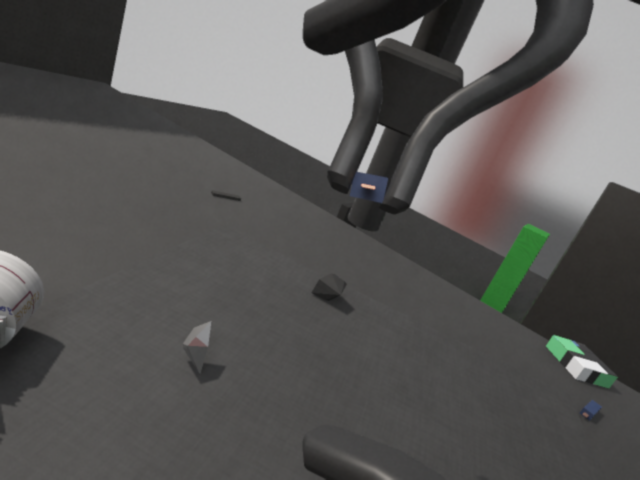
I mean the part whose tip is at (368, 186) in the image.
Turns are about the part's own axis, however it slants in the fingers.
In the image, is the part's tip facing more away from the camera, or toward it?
toward
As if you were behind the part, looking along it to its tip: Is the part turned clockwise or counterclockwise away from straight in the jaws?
clockwise
